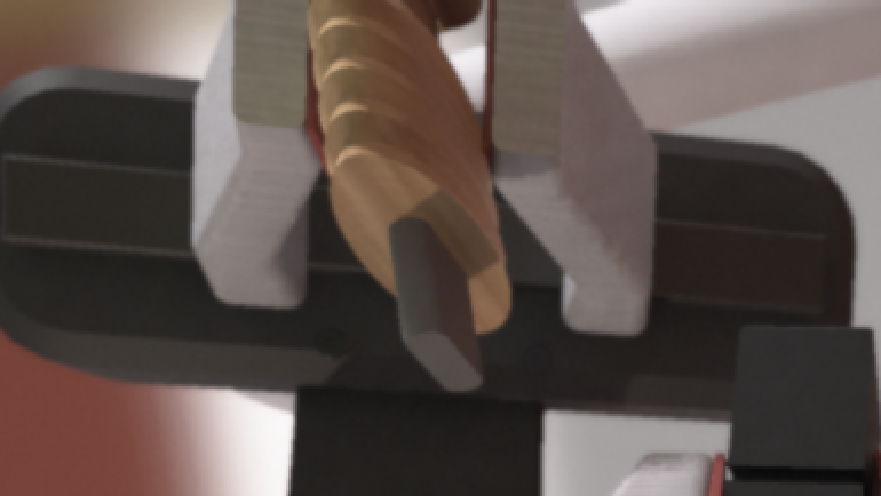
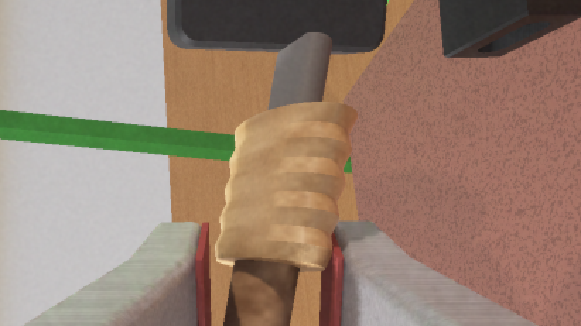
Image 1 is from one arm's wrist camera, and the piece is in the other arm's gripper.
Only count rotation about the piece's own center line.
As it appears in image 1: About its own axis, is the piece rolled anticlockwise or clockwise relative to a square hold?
anticlockwise
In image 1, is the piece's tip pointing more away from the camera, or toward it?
toward
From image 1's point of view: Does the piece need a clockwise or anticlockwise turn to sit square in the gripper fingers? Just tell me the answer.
clockwise
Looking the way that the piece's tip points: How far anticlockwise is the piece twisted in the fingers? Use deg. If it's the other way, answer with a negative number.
-20
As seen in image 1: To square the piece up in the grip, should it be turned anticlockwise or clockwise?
clockwise
